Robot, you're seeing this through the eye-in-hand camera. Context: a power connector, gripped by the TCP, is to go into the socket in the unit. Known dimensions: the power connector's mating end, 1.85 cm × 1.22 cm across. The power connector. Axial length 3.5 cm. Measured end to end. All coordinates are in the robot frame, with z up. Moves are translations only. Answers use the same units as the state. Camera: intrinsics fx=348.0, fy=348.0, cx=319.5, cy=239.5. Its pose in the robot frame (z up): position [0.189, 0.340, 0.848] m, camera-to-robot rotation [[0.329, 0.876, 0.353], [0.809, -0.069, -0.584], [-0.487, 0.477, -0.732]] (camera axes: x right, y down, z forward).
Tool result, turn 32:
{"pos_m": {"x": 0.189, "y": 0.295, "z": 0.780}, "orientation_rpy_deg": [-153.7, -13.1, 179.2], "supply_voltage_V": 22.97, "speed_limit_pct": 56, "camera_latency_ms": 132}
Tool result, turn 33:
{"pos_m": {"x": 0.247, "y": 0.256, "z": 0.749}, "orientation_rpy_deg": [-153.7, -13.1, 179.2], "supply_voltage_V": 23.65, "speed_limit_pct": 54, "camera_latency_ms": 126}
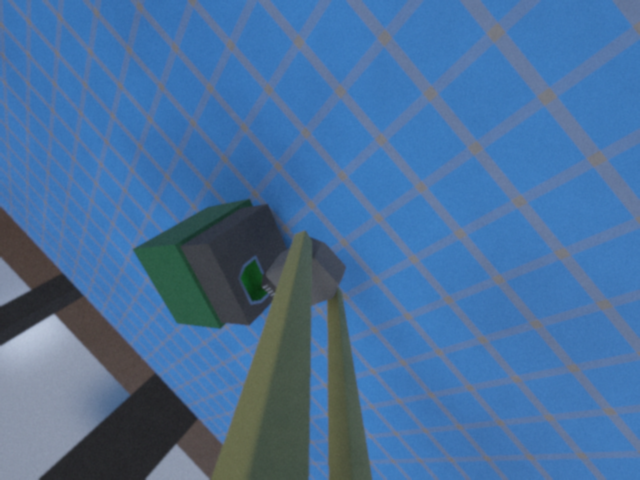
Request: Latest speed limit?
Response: 54%
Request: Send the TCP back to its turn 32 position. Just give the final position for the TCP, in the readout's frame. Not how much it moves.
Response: {"x": 0.189, "y": 0.295, "z": 0.780}
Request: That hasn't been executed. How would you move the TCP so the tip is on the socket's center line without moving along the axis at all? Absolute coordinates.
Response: {"x": 0.245, "y": 0.256, "z": 0.748}
